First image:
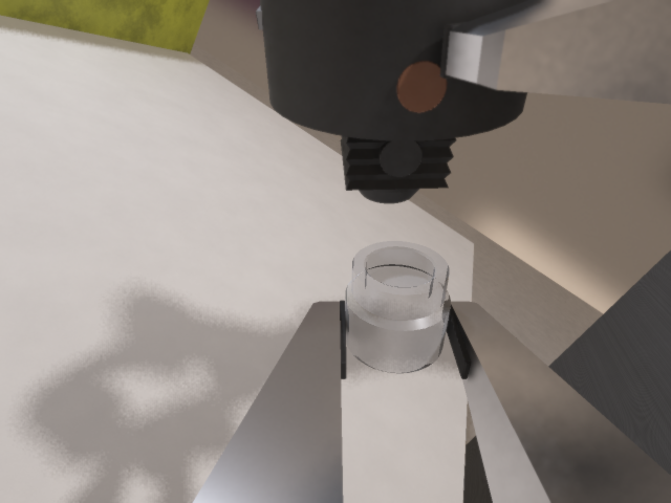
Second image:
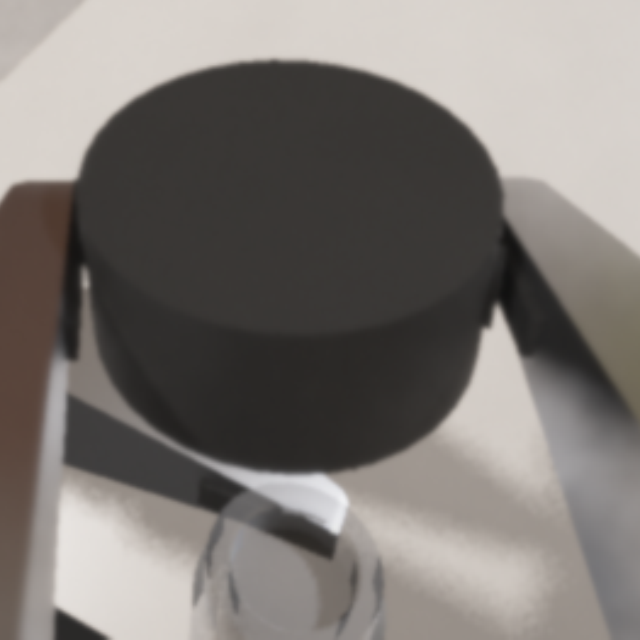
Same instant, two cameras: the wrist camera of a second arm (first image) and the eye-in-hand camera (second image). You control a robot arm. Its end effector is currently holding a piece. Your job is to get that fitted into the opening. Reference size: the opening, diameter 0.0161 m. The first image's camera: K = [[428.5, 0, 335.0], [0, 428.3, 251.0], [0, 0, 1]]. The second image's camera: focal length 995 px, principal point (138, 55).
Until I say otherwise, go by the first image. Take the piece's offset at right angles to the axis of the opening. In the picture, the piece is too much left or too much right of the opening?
Too much left
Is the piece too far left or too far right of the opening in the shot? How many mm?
Left, 4 mm
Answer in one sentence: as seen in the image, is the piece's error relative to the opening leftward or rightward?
Its error is leftward.
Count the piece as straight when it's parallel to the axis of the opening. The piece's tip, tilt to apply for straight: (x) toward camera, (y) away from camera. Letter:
x
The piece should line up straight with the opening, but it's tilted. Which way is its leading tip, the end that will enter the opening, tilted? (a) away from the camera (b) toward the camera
a
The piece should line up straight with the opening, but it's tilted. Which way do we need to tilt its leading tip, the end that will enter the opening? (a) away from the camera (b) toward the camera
b
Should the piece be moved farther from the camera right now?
Yes
